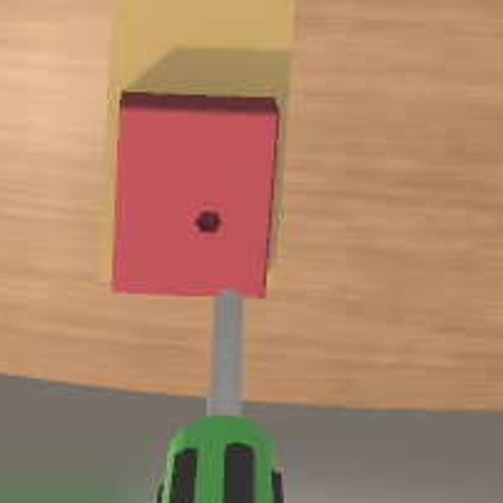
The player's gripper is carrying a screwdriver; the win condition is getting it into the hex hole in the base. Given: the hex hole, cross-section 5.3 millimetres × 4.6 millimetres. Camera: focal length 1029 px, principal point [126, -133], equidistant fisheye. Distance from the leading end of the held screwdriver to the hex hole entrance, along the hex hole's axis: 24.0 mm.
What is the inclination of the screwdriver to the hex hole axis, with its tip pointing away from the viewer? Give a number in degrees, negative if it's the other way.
-1.7

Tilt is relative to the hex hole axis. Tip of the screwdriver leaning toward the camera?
Yes

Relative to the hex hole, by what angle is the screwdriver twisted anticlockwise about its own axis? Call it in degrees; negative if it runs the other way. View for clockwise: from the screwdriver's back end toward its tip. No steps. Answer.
5.9

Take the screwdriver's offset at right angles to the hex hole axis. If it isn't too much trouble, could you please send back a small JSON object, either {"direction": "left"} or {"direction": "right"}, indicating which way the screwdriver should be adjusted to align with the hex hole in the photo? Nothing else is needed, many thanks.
{"direction": "left"}

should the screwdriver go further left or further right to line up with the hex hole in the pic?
further left

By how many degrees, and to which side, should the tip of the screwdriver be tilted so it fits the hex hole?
3.9° to the left

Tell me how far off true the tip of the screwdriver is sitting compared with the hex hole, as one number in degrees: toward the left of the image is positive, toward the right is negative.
-3.9°

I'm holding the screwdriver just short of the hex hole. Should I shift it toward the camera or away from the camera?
I should shift it toward the camera.

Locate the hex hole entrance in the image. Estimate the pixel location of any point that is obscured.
[208, 222]

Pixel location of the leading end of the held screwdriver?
[228, 299]

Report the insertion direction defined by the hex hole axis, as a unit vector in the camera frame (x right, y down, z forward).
[0.04, -0.03, 1.00]

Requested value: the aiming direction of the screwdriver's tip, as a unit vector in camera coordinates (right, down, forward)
[0.11, -0.06, 0.99]

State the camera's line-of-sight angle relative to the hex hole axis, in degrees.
21.4

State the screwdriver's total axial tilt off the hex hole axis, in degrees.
4.2
